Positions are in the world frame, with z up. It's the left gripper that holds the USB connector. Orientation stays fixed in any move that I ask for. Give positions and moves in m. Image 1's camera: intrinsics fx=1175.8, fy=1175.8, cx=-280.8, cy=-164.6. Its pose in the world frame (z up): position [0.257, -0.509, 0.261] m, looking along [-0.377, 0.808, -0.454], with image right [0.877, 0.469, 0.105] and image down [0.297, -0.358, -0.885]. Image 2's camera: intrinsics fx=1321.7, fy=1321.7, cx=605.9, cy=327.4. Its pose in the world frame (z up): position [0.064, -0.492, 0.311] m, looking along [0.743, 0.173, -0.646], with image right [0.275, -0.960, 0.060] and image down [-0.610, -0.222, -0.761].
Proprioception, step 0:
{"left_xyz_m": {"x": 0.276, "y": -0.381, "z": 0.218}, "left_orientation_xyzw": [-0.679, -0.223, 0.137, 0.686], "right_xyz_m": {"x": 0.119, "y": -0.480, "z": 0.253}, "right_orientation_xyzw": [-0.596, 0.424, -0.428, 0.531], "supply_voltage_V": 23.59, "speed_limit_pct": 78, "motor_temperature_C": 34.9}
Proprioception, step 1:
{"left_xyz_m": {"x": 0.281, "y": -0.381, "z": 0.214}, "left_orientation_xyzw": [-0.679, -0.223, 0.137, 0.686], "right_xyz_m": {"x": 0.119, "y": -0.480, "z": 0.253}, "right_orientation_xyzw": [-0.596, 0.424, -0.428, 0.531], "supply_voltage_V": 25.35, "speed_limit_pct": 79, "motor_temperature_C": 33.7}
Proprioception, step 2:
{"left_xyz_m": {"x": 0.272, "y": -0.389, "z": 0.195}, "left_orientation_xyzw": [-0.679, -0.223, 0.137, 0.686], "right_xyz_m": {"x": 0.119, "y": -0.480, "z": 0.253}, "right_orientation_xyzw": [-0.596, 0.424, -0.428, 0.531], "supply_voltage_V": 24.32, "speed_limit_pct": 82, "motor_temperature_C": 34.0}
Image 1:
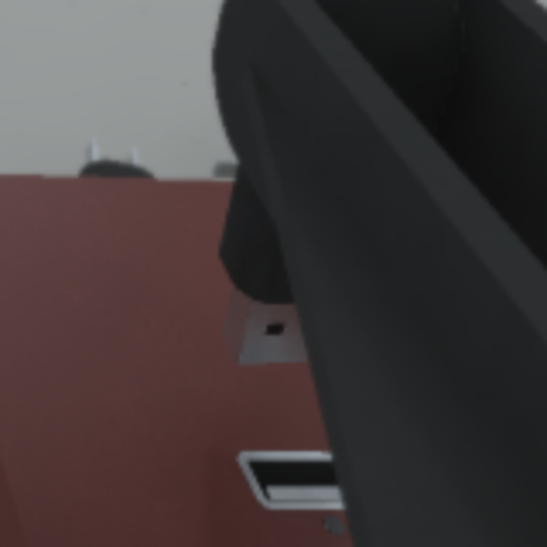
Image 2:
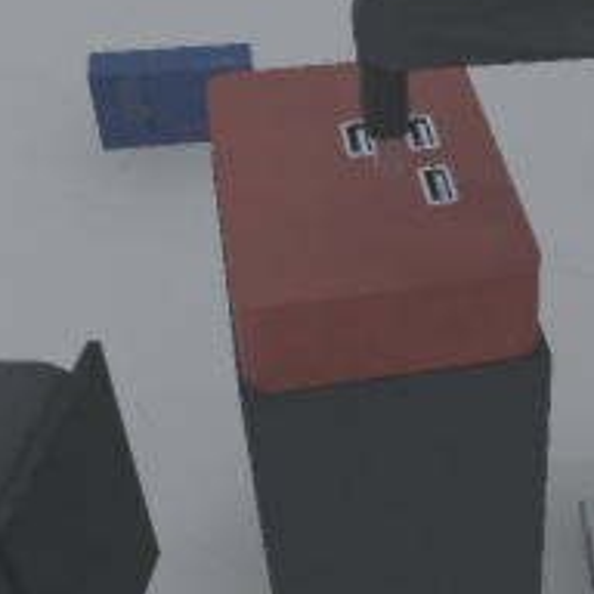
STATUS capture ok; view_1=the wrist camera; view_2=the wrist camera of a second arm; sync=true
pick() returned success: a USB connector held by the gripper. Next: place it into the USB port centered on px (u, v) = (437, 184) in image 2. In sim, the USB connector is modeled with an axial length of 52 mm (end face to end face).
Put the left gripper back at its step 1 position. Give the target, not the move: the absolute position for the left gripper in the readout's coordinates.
{"x": 0.281, "y": -0.381, "z": 0.214}
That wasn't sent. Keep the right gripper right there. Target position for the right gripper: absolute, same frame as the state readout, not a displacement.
{"x": 0.119, "y": -0.480, "z": 0.253}
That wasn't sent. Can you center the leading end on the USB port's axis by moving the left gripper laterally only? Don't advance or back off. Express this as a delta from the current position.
{"x": 0.006, "y": -0.009, "z": 0.000}
